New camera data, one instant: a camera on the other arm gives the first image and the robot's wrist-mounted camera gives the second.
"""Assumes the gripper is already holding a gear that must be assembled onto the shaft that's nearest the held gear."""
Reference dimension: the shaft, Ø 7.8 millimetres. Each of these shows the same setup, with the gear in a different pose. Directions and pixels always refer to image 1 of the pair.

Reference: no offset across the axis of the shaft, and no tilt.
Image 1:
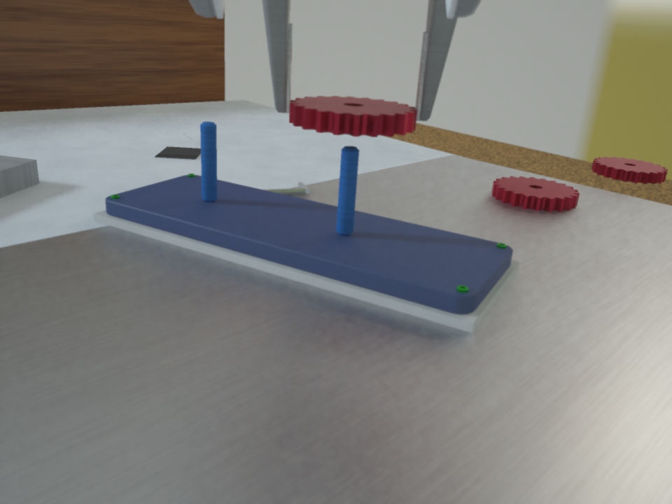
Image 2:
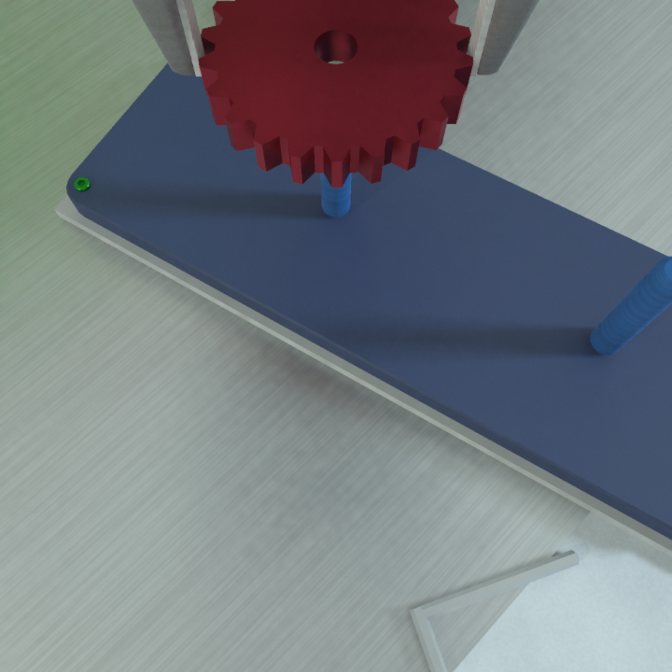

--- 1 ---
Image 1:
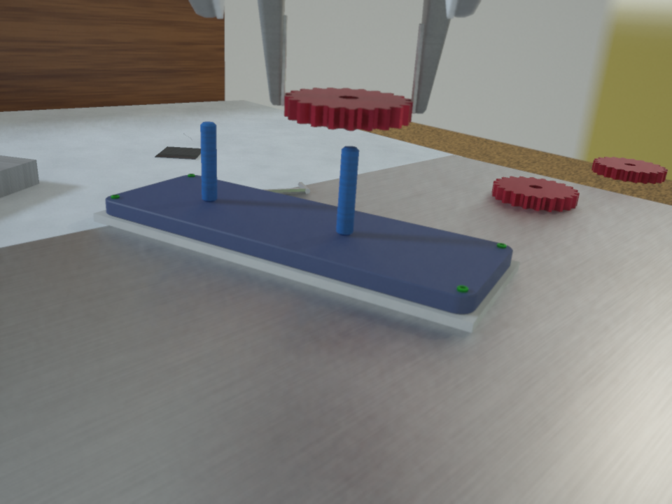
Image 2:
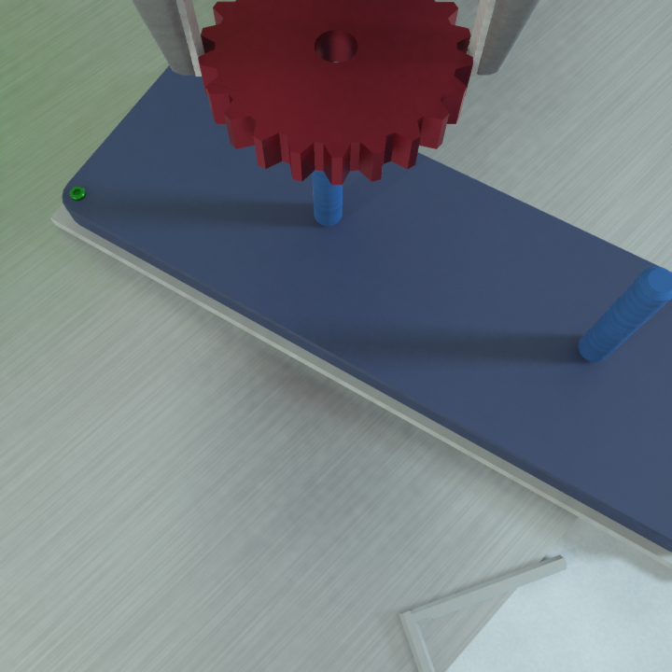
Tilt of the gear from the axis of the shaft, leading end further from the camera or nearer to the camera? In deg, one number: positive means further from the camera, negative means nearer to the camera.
2
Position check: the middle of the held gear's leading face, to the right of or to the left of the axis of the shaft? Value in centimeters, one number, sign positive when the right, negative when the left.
-0.21
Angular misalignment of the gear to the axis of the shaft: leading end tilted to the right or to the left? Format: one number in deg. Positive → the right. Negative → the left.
0
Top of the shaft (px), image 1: [350, 147]
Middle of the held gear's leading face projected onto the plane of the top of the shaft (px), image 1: [345, 147]

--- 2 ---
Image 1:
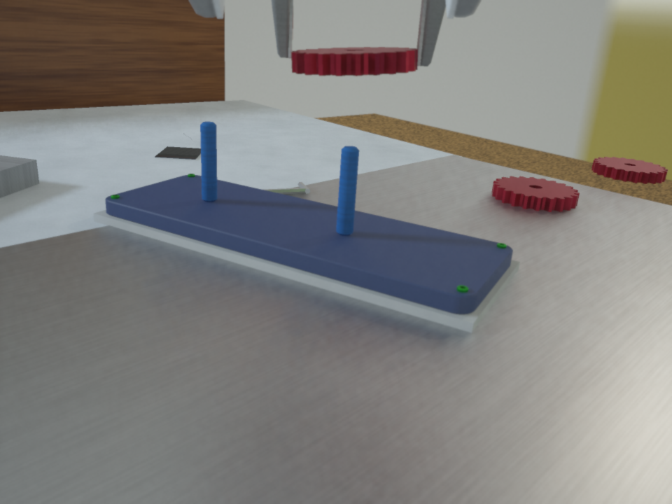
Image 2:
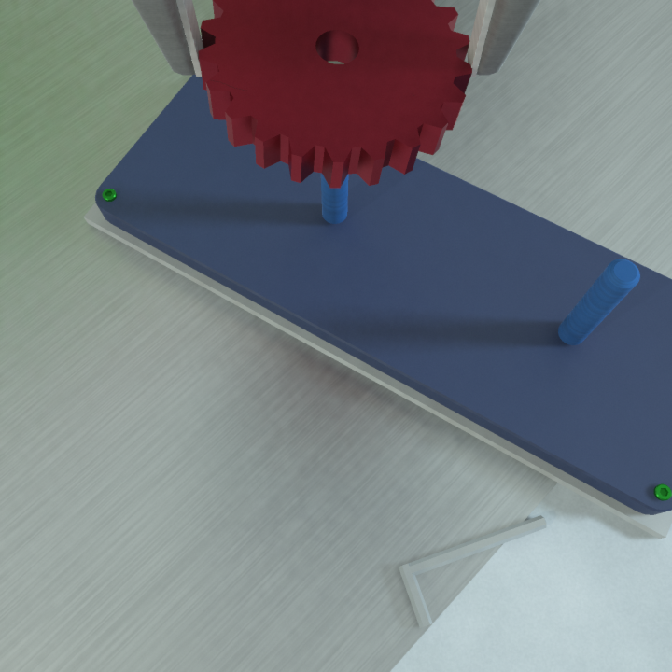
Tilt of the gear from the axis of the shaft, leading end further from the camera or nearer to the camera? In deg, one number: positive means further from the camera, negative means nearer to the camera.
0
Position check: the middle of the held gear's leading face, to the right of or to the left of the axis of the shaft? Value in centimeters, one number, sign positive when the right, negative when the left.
-0.06
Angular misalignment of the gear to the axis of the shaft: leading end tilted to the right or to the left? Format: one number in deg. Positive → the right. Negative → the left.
5
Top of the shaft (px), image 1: [350, 147]
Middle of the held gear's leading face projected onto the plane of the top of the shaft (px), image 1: [349, 142]
